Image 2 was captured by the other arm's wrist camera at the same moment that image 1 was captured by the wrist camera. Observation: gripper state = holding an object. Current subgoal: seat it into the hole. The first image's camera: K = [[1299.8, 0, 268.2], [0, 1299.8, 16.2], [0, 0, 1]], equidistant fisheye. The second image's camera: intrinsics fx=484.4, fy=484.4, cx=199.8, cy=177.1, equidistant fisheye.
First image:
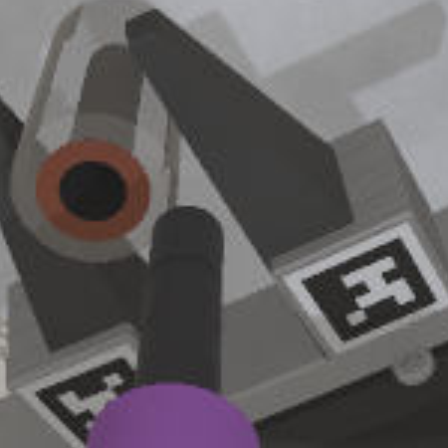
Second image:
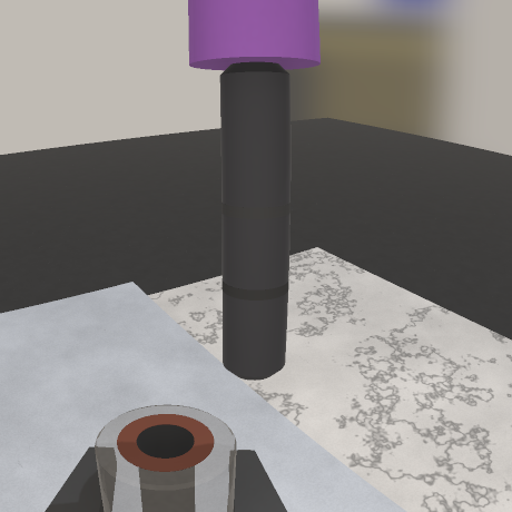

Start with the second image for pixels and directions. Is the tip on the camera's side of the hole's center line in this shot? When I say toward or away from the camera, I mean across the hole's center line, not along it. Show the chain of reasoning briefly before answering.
The second image: tip at [253, 369], hole at [165, 440]
The first image: tip at [188, 231], hole at [93, 191]
Let g be the gap along the axis, d the offset away from the second image's camera, and s the offset to the right in the second image
s ≈ 9.5 mm
In the second image it looks 6.9 mm out along the axis: 0.79 g + 0.62 d - 0.06 s = 6.9
In the first image it looks 1.9 mm out along the axis: 0.49 g - 0.69 d - 0.54 s = 1.9
Solving: g = 11.2 mm, d = -2.2 mm
Answer: yes

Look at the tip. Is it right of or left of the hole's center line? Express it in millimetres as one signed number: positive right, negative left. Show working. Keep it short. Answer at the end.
Tip at [253, 369], hole at [165, 440]
Gap along the axis ≈ 11.3 mm
Pushed straight in, it lands at [249, 453]
Its miss has a component of 83.8 px right
Scale that way ≈ 8.81 px/mm
Offset = 83.8 / 8.81 = 9.5 mm
Answer: 9.5

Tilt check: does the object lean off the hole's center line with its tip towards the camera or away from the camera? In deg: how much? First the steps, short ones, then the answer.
Tip at [253, 369]
30 mm back along its center line: [254, 64]
If it were straight, that would be at [260, 64]
The difference has a component of 0.0 px away from the camera
At about 1.62 px/mm, that's 0.0 / 1.62 = 0.0 mm
Its tail end leans asin(0.0 / 30) = 0° that way
Answer: 0°

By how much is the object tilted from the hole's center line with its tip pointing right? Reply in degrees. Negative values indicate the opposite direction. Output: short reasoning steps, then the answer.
Tip at [253, 369]
30 mm back along its center line: [254, 64]
If it were straight, that would be at [260, 64]
The difference has a component of 5.6 px left
At about 10.97 px/mm, that's 5.6 / 10.97 = 0.5 mm
Its tail end leans asin(0.5 / 30) = 1° that way, so its tip points right
Answer: 1

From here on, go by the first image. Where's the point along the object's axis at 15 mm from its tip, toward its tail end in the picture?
[181, 328]

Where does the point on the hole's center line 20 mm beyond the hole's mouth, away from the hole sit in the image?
[72, 304]

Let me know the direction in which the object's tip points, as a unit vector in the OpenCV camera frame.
[-0.02, -0.36, 0.93]

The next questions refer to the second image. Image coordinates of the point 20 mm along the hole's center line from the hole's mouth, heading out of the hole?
[160, 283]

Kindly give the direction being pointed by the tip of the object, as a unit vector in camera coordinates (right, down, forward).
[0.02, 0.99, 0.12]

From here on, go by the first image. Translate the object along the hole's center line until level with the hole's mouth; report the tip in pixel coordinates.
[190, 171]
